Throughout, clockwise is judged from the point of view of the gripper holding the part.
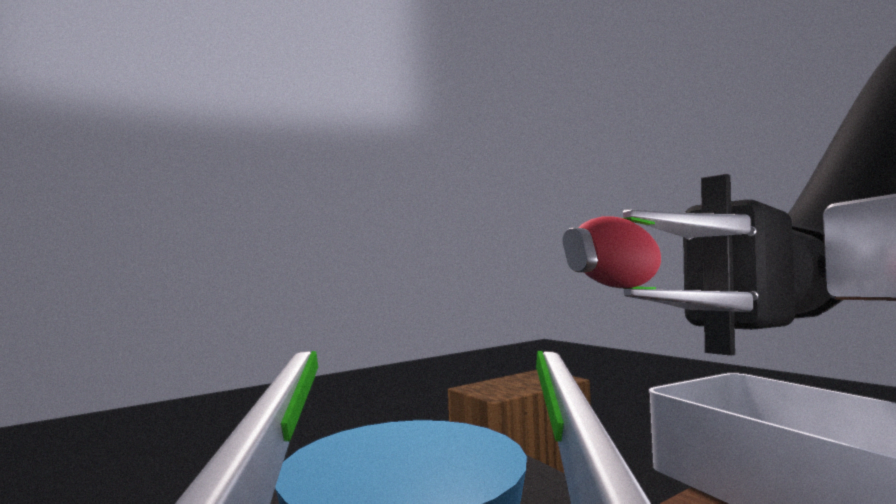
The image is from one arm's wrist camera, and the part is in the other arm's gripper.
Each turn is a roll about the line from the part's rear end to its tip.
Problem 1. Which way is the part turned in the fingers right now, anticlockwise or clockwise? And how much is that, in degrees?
Clockwise, 14.9°
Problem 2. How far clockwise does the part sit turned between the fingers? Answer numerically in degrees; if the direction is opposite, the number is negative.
+14.9
